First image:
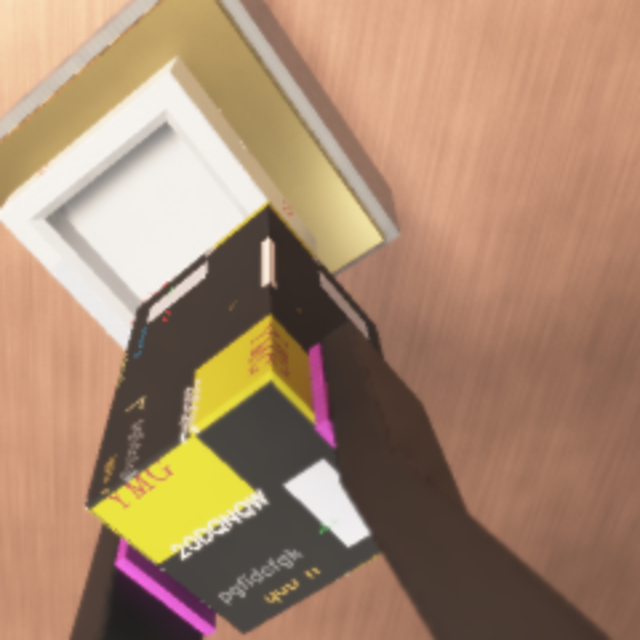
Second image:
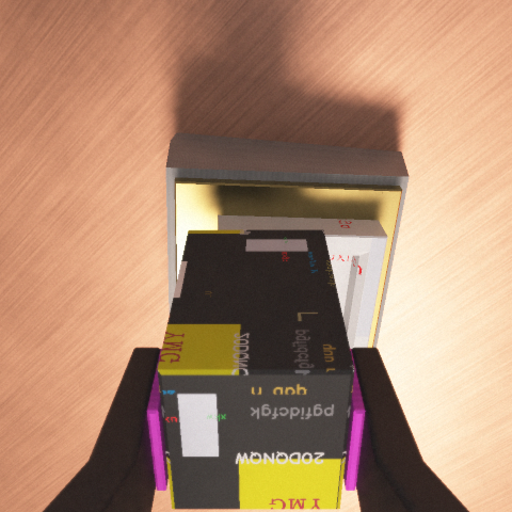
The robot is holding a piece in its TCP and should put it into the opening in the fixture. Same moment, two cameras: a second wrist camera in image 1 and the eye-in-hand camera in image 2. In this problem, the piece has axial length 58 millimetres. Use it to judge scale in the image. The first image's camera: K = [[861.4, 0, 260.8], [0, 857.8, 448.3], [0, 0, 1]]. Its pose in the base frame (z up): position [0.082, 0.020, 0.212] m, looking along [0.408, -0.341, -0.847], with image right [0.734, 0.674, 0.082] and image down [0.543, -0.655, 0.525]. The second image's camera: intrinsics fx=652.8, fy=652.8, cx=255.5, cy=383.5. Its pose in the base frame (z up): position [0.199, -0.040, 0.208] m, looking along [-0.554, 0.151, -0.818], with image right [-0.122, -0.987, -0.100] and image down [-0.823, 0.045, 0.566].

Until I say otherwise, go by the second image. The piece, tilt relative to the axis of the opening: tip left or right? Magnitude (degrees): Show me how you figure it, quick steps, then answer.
Tip at x=256, y=289
50 mm back along its center line: x=256, y=419
If it were straight, that would be at x=273, y=419
The difference has a component of 17.5 px left
At about 5.67 px/mm, that's 17.5 / 5.67 = 3.1 mm
Its rear end leans asin(3.1 / 50) = 4° that way, so its tip points right
Final answer: 4 degrees right
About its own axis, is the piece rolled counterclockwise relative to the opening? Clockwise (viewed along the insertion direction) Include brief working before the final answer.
Across its tip, its midline runs from x=194, y=289 to x=317, y=289
Matched to the opening, that would run from x=194, y=286 to x=316, y=292
So it's rolled about 3° counterclockwise
Final answer: yes
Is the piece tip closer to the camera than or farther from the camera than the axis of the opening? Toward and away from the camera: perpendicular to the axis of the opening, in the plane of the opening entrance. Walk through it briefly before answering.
The second image: tip at x=256, y=289, opening at x=296, y=310
The first image: tip at x=257, y=315, opening at x=157, y=240
Let g be the gap along the axis, d the offset away from the second image's camera, and s the offset to the right in the second image
s ≈ -9.2 mm
In the second image it looks -7.0 mm out along the axis: 0.49 g + 0.87 d + 0.04 s = -7.0
In the first image it looks 6.0 mm out along the axis: 0.43 g - 0.27 d + 0.86 s = 6.0
Solving: g = 20.4 mm, d = -19.1 mm
Final answer: closer
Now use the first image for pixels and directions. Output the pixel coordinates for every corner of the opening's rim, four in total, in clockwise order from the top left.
x=41, y=223, x=165, y=124, x=271, y=257, x=150, y=339
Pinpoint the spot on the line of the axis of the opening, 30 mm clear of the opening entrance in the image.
x=131, y=314
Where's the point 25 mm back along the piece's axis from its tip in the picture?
x=257, y=387
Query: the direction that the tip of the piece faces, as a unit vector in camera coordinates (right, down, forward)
[0.00, -0.58, 0.82]
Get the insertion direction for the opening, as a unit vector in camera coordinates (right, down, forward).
[0.05, -0.61, 0.79]
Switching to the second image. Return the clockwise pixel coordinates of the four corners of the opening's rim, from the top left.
x=241, y=255, x=361, y=258, x=344, y=358, x=237, y=357
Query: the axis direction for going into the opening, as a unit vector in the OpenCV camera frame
[-0.06, -0.58, 0.82]
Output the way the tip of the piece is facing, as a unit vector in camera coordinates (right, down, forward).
[0.00, -0.58, 0.82]
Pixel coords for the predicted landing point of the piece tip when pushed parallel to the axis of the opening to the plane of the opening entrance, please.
x=251, y=254
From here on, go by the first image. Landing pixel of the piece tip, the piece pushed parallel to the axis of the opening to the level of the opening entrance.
x=262, y=266
